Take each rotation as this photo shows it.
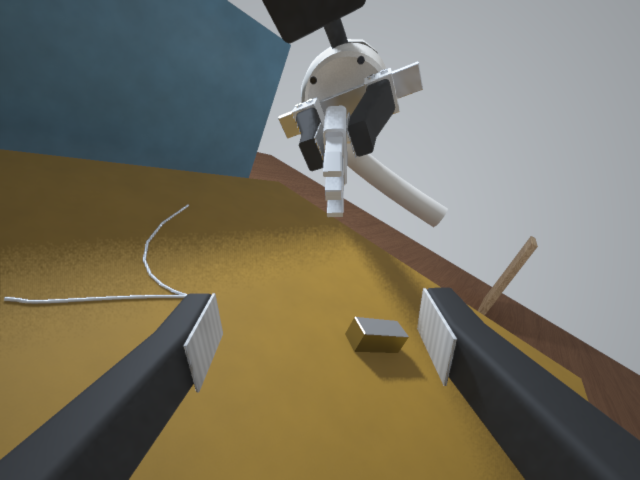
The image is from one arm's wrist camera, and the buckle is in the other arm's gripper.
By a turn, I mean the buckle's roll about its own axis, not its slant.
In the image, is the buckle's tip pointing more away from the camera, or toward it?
toward
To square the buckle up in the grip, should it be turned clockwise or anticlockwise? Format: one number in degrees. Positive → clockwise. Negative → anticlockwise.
-18
